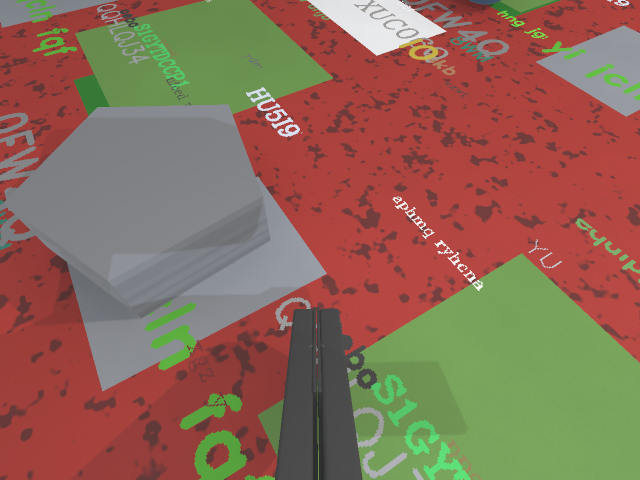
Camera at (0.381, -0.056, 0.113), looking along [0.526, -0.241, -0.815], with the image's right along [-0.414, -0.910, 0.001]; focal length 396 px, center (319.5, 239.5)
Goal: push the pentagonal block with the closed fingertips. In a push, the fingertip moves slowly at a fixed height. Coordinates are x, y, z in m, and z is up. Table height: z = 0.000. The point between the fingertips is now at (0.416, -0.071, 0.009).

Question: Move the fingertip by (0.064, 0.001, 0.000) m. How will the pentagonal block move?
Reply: It slides, and turns counterclockwise by about 30° (seen from above).

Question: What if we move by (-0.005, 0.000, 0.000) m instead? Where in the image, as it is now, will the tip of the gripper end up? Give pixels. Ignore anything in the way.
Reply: (325, 364)

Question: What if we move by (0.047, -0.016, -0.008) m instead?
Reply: (304, 219)

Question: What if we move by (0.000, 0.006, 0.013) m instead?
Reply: (292, 337)

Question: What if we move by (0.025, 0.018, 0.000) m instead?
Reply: (226, 294)
